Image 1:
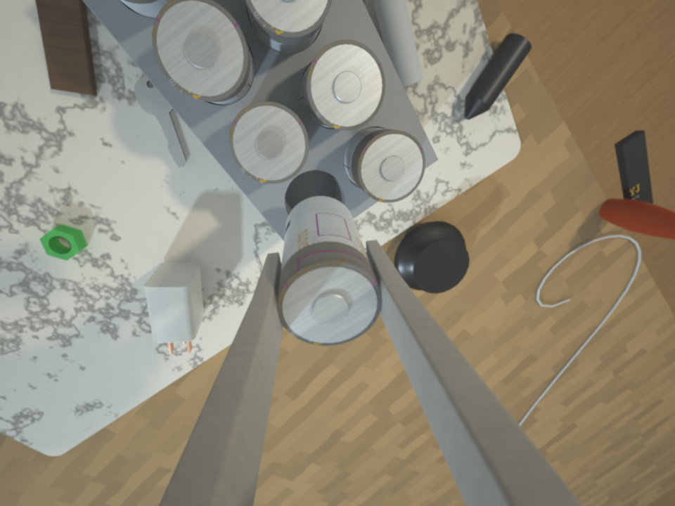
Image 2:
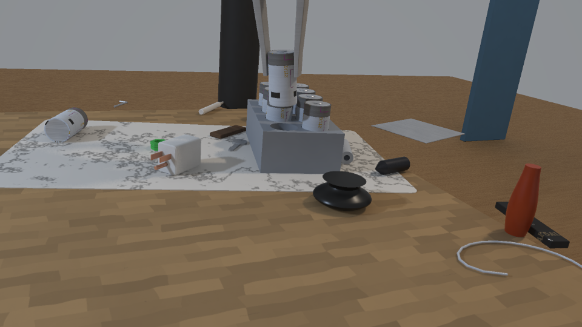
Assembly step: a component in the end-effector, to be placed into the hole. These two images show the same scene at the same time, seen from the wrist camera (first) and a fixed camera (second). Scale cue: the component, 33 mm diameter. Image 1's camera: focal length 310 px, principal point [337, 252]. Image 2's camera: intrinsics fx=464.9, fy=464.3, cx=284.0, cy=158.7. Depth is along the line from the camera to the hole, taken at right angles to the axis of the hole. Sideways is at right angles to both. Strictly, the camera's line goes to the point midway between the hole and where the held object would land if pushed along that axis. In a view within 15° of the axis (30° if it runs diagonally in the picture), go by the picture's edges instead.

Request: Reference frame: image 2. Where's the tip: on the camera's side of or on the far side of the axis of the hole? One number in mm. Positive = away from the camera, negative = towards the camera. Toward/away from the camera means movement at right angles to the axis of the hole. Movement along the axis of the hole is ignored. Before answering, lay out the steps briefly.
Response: Image 2: tip at [283, 103], hole at [284, 126]
Image 1: tip at [320, 228], hole at [315, 201]
Let g be the gap along the axis, d the offset away from image 2's camera, and s the offset to the right in image 2
s ≈ -3.4 mm
In image 2 it looks 27.7 mm out along the axis: 0.97 g + 0.26 d = 27.7
In image 1 it looks 12.9 mm out along the axis: 0.27 g - 0.96 d + 0.01 s = 12.9
Solving: g = 29.9 mm, d = -5.1 mm
Final answer: -5.1

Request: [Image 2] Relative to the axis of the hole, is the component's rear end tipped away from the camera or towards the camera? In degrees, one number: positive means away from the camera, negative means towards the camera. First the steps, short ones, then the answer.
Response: If it were straight, the component would be seen about 78° from end-on
It's seen about 75° from end-on
Its rear end leans 78 - 75 = 3° towards the camera, so its tip points away from the camera
Final answer: -3

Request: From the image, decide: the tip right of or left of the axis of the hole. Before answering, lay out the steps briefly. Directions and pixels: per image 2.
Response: Tip at [283, 103], hole at [284, 126]
Gap along the axis ≈ 30.1 mm
Pushed straight in, it lands at [281, 127]
Its miss has a component of 2.8 px left
Scale that way ≈ 0.82 px/mm
Offset = 2.8 / 0.82 = 3.4 mm
Final answer: Left

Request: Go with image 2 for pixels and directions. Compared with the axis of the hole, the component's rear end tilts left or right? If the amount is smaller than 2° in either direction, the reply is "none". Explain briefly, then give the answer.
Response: Tip at [283, 103]
50 mm back along its center line: [282, 61]
If it were straight, that would be at [286, 61]
The difference has a component of 4.4 px left
At about 0.86 px/mm, that's 4.4 / 0.86 = 5.1 mm
Its rear end leans asin(5.1 / 50) = 6° that way, so its tip points right
Final answer: Left
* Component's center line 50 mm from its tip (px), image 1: [327, 287]
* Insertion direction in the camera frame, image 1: [-0.18, -0.40, 0.90]
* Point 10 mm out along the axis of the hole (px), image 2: [284, 118]
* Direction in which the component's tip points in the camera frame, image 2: [0.02, 0.93, 0.37]
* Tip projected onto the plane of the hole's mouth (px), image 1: [313, 211]

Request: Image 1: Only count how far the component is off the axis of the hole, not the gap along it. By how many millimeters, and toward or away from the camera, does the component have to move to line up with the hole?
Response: 5.2 mm toward the camera.

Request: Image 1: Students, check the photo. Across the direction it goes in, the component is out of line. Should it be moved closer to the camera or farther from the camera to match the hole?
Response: Closer
